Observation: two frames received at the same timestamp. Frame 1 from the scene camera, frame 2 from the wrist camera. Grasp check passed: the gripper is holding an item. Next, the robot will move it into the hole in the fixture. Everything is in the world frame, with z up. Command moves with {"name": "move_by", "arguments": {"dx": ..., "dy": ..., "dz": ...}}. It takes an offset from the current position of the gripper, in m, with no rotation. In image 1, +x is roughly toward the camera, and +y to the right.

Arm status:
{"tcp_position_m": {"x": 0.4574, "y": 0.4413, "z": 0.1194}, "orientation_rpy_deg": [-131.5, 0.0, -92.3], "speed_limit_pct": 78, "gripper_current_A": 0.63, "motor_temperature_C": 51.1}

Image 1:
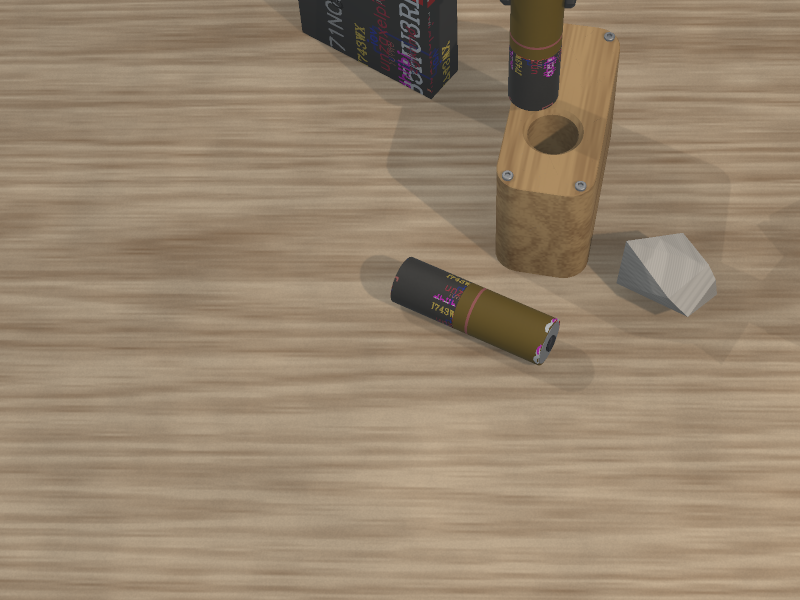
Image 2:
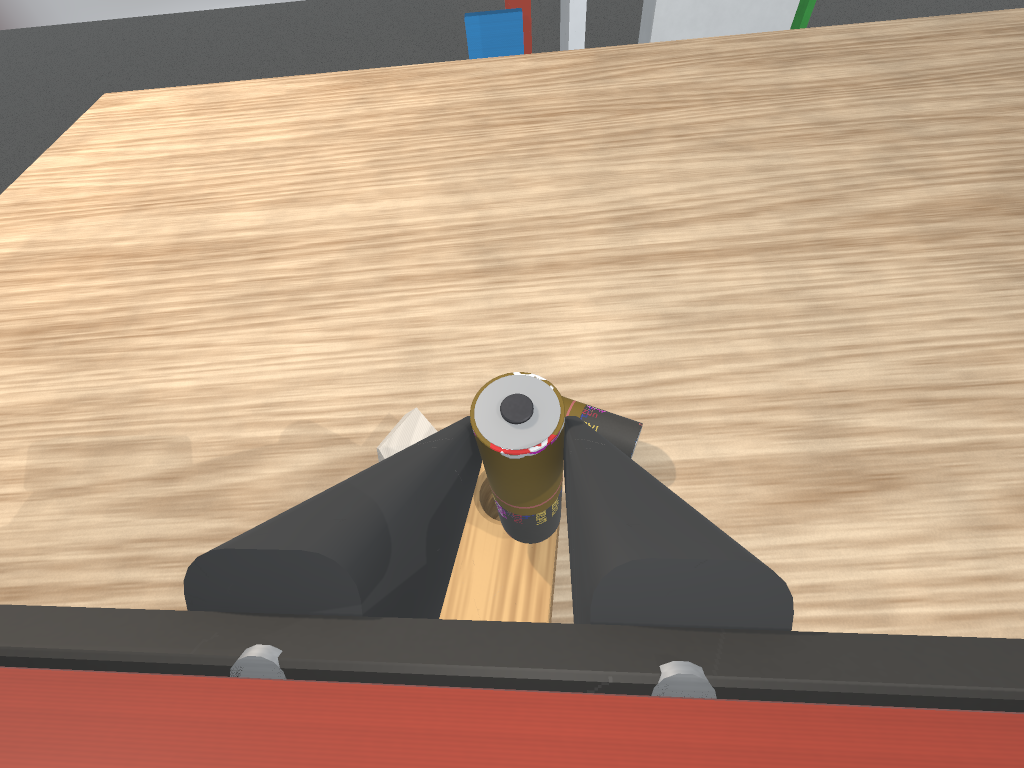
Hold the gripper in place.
{"name": "move_by", "arguments": {"dx": 0.0000, "dy": 0.0000, "dz": 0.0000}}

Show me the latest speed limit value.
78%
